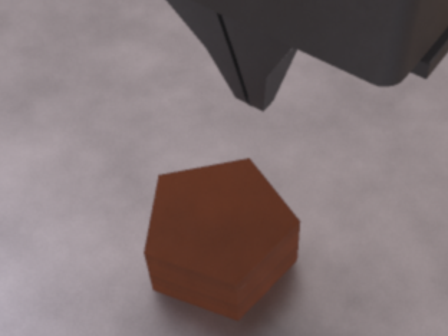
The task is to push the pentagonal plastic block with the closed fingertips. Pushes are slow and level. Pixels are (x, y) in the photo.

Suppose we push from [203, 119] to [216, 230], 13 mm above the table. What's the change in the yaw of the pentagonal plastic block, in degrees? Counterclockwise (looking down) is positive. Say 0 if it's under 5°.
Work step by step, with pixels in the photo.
In the photo, it goes mostly down.
The center of mass is at [219, 236].
The push's line passes through the center of mass.
Pushing down, through the center of mass, slides it with almost no turn.
Answer: 0
